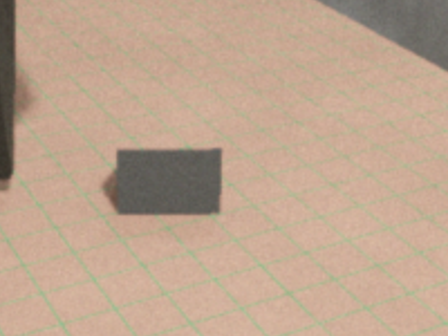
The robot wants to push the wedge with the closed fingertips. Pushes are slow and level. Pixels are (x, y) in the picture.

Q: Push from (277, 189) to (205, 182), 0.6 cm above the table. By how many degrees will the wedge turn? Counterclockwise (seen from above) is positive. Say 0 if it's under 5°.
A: 0
